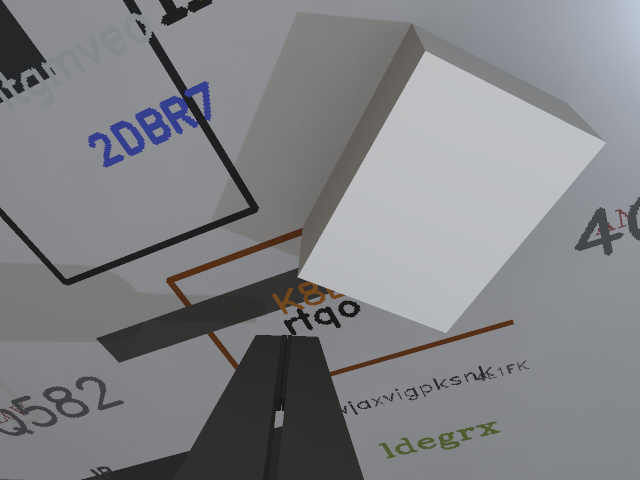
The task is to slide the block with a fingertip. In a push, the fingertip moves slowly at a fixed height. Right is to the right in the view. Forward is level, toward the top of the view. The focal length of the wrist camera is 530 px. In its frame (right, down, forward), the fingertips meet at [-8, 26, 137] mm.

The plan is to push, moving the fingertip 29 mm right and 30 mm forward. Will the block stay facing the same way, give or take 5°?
No.

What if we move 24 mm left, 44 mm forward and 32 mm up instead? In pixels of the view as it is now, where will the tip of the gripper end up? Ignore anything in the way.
[116, 288]

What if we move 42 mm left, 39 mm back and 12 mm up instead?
[141, 467]

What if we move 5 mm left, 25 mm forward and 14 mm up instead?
[255, 303]

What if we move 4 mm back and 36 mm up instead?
[274, 479]
